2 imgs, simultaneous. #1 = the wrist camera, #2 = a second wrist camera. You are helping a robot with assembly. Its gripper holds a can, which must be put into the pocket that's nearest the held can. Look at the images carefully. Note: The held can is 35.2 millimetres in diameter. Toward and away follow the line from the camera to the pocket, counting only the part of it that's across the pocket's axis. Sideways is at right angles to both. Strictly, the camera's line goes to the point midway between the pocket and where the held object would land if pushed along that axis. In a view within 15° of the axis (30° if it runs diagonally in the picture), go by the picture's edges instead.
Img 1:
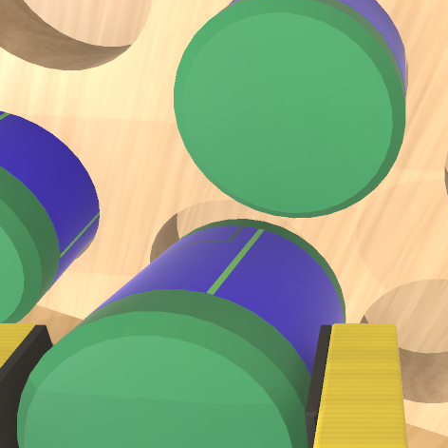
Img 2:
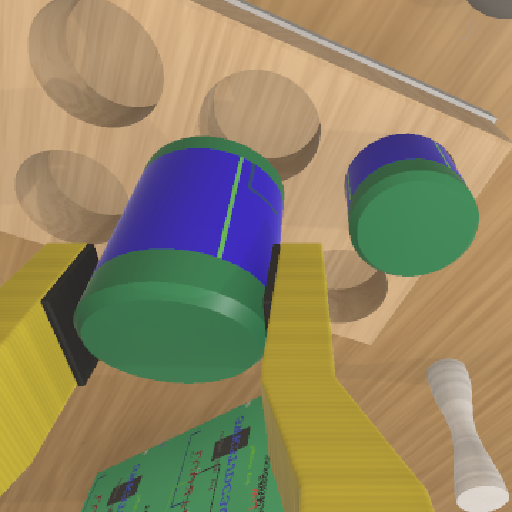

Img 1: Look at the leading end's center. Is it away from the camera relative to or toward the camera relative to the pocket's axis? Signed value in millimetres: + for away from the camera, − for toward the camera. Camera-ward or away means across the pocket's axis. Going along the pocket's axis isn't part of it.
-10

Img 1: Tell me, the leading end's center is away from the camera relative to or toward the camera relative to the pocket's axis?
toward

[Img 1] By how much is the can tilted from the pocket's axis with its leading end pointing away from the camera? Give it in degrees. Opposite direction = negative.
11.6

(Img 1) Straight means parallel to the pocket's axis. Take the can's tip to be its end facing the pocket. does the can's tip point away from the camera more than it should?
yes

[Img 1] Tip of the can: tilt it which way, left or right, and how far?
5.8° to the left

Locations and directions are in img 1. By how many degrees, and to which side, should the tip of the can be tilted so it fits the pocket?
5.8° to the left
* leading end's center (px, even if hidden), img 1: (249,309)
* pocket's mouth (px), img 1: (235,275)
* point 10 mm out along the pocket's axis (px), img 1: (223,302)
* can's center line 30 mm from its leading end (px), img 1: (195,398)
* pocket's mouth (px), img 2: (260,130)
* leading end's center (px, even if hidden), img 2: (217,186)
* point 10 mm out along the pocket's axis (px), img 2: (254,144)
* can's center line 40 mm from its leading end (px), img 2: (177,332)
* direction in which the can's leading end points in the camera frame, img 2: [-0.01, -0.66, 0.75]
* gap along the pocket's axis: 22 mm
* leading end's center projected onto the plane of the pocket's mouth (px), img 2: (233,151)
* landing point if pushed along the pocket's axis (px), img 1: (271,247)
